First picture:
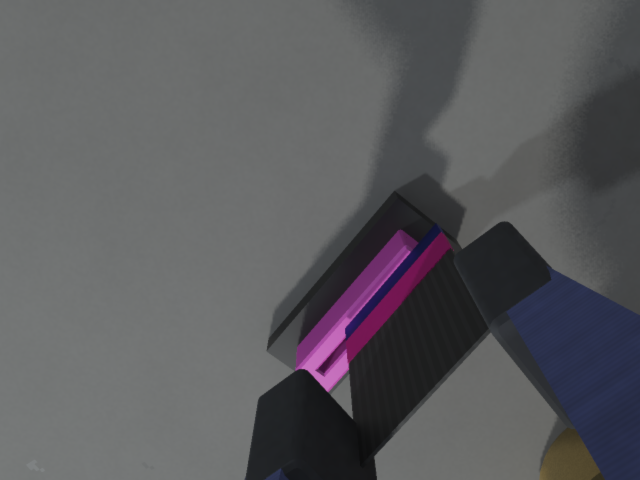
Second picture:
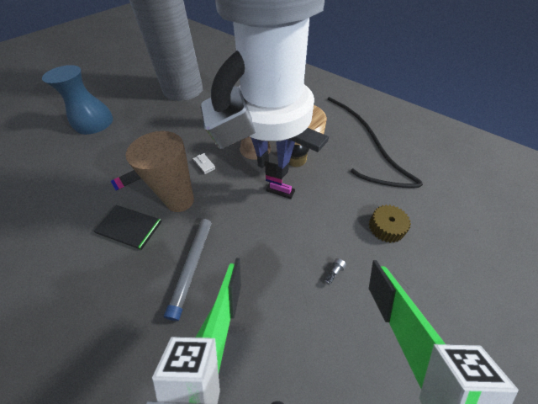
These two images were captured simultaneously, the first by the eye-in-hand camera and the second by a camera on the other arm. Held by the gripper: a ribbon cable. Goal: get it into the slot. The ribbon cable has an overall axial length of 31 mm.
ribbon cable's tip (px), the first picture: [391, 278]
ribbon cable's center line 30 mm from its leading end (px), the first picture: [422, 395]
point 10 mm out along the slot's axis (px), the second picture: [280, 178]
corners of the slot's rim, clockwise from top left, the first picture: [408, 268], [414, 273], [324, 374], [317, 369]
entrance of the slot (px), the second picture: [280, 184]
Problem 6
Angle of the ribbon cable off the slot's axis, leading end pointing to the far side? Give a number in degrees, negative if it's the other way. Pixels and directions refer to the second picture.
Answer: 0.0
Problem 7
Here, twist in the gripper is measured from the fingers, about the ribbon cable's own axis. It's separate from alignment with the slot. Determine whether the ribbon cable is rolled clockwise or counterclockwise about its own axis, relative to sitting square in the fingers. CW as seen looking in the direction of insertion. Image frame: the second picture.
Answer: counterclockwise
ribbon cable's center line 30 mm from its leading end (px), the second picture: [273, 164]
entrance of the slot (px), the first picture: [365, 322]
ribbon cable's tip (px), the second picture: [273, 183]
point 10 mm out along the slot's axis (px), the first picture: [369, 356]
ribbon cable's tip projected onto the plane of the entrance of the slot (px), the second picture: [273, 183]
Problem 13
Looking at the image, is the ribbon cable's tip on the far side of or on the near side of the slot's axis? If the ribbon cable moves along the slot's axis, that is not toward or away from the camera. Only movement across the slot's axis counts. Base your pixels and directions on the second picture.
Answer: far side
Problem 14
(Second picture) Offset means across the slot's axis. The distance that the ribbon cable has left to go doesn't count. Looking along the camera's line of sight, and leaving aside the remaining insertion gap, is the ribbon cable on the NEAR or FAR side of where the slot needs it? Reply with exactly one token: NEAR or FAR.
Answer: FAR
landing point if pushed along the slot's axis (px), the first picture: [390, 275]
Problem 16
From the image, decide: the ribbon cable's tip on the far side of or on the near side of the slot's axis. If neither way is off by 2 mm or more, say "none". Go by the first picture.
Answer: near side
